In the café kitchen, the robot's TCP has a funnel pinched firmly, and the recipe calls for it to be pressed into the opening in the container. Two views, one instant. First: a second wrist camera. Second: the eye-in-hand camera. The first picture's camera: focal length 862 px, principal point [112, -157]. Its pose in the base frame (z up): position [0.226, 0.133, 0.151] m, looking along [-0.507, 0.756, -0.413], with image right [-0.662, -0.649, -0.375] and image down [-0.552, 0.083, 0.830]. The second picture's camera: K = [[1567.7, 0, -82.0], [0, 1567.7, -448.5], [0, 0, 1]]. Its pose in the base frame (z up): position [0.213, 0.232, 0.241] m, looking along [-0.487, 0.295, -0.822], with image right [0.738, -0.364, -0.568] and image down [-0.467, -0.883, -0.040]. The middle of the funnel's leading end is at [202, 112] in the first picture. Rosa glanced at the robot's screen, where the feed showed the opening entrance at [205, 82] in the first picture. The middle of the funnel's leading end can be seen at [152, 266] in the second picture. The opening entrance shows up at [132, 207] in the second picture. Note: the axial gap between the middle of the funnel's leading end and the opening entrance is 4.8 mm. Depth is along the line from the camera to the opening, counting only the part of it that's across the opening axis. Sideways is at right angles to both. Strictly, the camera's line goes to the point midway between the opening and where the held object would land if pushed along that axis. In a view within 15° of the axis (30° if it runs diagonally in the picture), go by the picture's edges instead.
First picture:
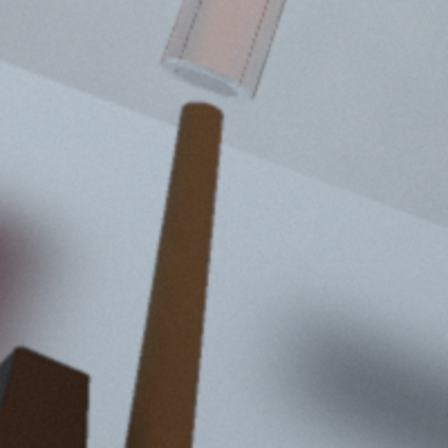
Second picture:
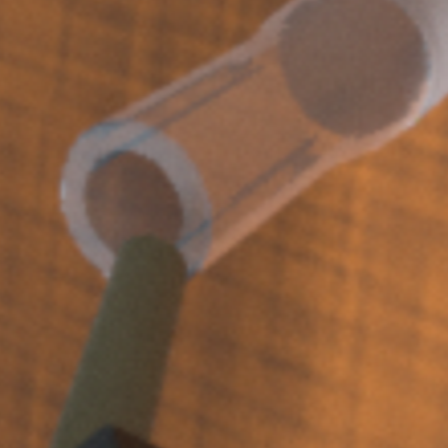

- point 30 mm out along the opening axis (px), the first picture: [123, 317]
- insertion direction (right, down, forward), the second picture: [0.57, 0.04, 0.82]
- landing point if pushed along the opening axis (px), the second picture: [179, 246]
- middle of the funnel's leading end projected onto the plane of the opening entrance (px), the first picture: [214, 77]
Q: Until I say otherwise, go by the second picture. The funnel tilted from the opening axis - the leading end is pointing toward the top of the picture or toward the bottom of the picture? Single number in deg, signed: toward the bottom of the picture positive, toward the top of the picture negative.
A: -21.4
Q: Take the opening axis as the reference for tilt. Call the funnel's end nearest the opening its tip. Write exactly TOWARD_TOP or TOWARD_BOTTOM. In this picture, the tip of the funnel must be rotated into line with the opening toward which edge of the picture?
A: TOWARD_BOTTOM
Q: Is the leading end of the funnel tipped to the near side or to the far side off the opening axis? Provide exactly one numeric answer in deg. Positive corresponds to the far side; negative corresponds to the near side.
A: +1.2
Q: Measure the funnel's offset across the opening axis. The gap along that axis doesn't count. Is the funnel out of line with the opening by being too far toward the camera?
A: Yes
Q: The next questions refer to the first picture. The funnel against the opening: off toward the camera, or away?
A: toward the camera
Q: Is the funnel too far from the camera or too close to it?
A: Too close to the camera, by 4.5 mm.
